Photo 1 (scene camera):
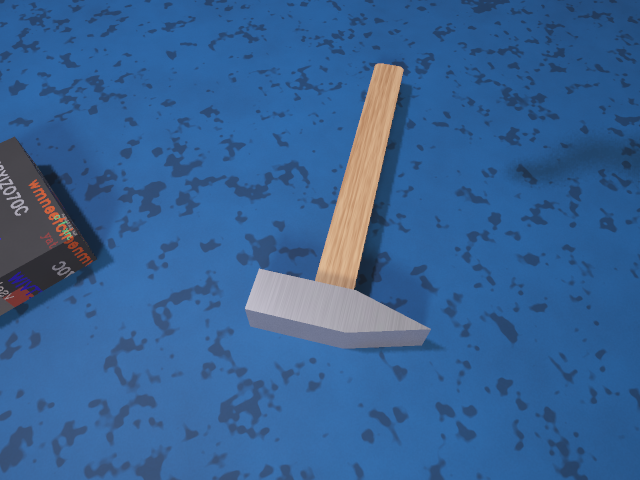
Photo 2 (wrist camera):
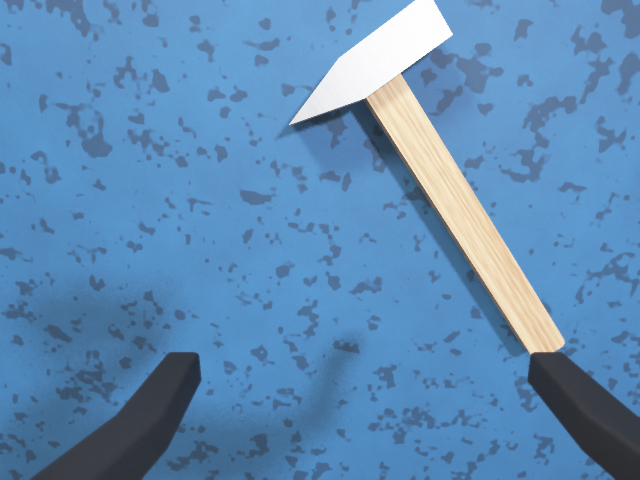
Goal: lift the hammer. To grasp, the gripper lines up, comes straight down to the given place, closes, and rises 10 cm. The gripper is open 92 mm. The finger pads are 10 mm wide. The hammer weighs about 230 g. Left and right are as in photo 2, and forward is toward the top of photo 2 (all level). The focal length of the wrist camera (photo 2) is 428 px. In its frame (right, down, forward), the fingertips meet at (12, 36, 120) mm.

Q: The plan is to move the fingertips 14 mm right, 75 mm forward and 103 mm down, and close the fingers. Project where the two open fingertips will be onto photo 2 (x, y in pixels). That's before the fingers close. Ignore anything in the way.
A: (280, 106) and (478, 104)

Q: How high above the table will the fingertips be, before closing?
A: 12 mm

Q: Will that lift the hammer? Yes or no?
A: Yes
